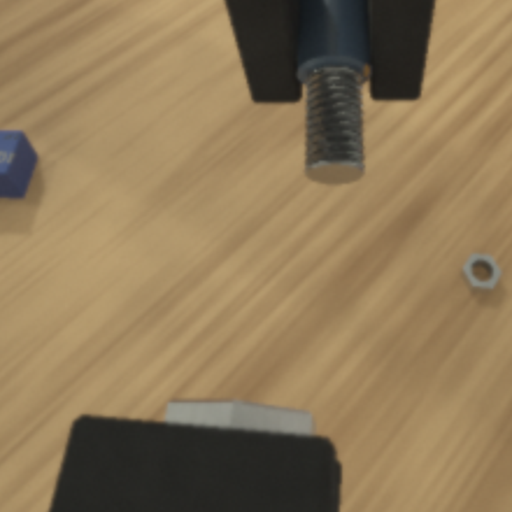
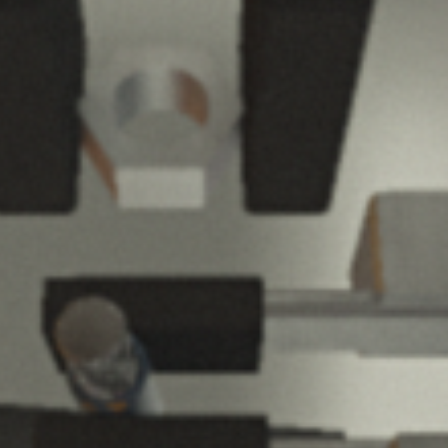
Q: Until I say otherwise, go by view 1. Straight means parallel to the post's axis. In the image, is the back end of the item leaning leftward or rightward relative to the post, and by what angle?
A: Leftward, 5°
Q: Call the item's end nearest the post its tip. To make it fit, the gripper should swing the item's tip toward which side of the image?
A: Left
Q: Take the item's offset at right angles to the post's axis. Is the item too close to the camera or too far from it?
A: Too close
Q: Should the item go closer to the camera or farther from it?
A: Farther
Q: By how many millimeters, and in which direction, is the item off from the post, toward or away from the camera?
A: 9.5 mm toward the camera
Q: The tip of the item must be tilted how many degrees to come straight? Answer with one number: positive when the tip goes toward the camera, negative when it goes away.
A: +3°
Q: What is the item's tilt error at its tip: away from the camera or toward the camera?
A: The tip is off by 3° away from the camera.
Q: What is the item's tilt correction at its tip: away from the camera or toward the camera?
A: The tip needs 3° toward the camera.
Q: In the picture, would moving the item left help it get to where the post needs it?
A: No
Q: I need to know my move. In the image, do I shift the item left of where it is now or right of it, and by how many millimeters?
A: Right of it, 8.9 mm
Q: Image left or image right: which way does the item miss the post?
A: Image left
